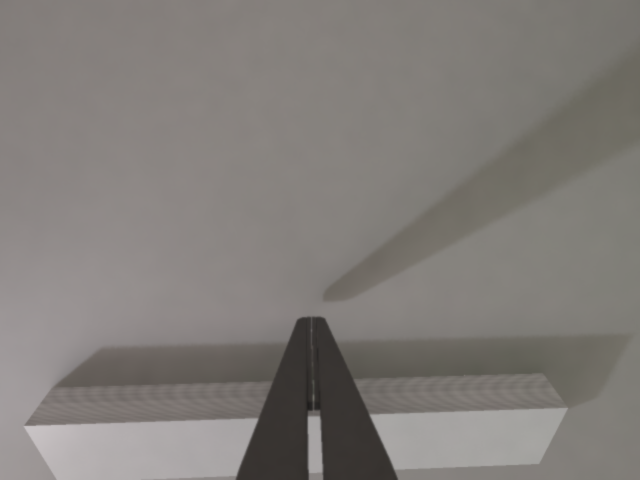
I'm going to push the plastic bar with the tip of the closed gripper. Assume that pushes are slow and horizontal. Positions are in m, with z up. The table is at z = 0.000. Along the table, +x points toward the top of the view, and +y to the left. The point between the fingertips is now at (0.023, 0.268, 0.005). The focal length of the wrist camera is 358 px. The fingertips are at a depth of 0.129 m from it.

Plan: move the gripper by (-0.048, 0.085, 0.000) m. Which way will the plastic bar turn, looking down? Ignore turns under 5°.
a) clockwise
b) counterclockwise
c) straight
b

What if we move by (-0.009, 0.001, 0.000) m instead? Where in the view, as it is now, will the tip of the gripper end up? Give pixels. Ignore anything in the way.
(308, 339)

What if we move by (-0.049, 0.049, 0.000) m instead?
(197, 413)
